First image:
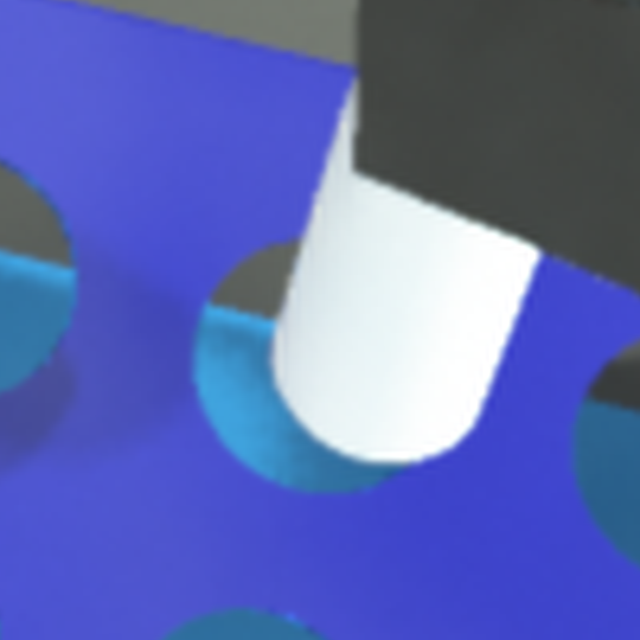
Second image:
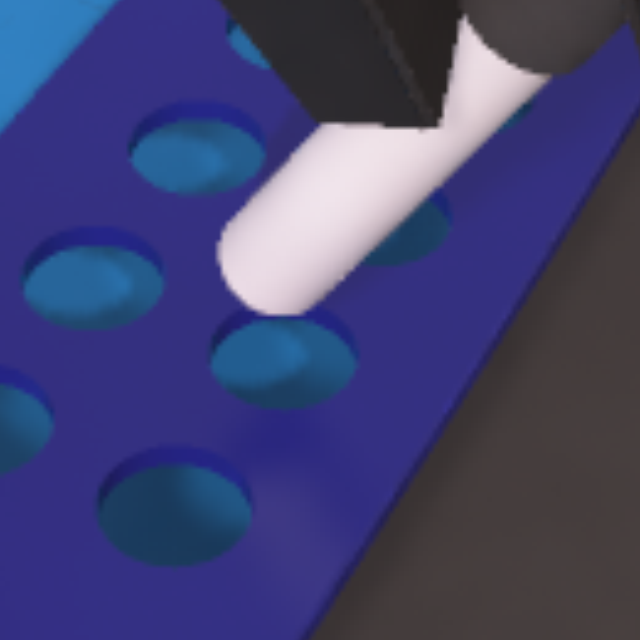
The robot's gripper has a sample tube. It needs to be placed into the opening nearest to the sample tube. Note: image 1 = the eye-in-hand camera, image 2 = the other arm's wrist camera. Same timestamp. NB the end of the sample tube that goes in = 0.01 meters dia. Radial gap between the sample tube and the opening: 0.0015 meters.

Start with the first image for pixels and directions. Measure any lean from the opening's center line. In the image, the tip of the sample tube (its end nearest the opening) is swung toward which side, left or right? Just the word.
left

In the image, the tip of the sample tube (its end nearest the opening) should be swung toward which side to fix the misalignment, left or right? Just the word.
right

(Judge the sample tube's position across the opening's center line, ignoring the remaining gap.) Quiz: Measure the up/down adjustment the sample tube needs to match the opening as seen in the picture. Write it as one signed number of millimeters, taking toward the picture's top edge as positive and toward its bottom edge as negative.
+1.3 mm

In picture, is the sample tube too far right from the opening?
Yes

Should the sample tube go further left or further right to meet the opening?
left

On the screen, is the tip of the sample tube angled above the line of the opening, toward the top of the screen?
No
